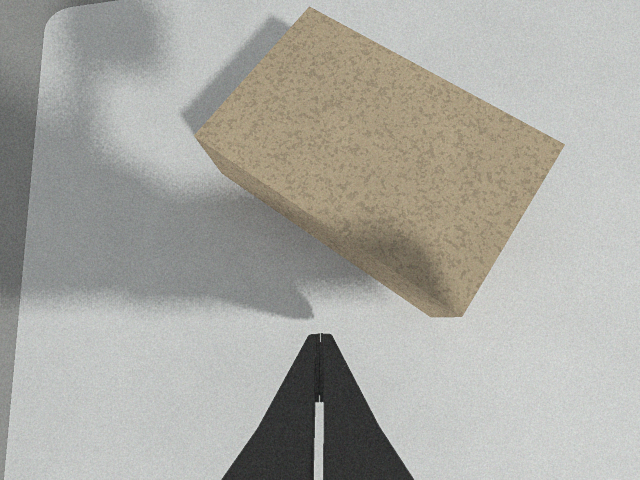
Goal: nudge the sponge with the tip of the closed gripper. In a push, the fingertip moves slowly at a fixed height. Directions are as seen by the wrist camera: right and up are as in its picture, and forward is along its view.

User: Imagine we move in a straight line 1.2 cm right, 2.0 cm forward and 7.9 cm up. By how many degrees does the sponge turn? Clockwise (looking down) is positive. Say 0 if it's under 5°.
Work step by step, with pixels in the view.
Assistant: The push goes from [320, 337] to [349, 137].
In the view, it goes mostly up.
The center of mass is at [369, 161]. Projected to the push's height, it's at [368, 167].
The push's line passes left of the center of mass.
Pushing up, left of the center of mass, turns it clockwise.
Answer: 15
